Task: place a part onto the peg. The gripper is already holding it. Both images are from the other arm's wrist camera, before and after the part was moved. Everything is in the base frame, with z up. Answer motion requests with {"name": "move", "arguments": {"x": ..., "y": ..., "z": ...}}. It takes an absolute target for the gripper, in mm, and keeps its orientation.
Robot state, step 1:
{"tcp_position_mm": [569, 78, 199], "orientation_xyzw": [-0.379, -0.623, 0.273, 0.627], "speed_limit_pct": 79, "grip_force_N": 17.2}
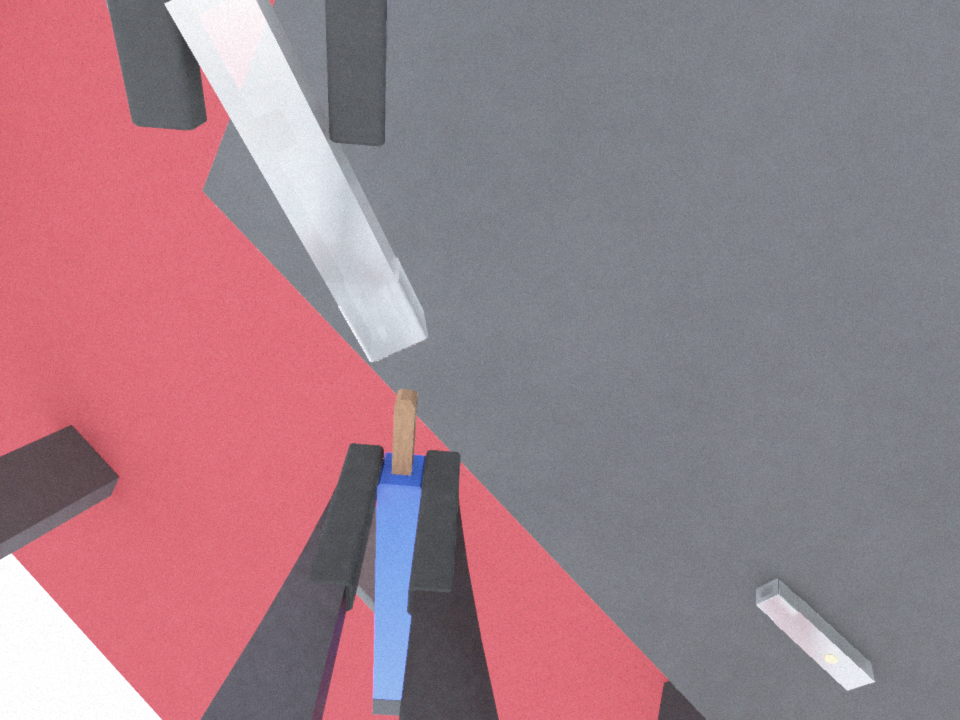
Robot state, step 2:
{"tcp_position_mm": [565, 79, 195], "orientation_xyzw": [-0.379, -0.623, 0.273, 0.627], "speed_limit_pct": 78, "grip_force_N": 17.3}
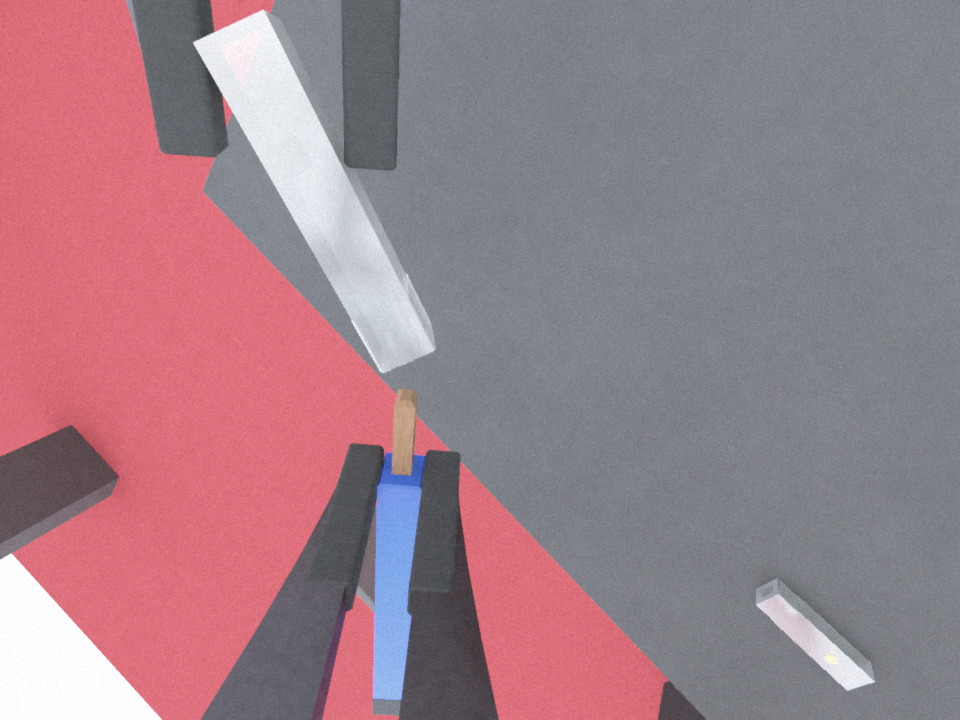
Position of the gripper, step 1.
[569, 78, 199]
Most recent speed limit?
78%
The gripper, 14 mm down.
{"name": "move", "arguments": {"x": 565, "y": 79, "z": 181}}
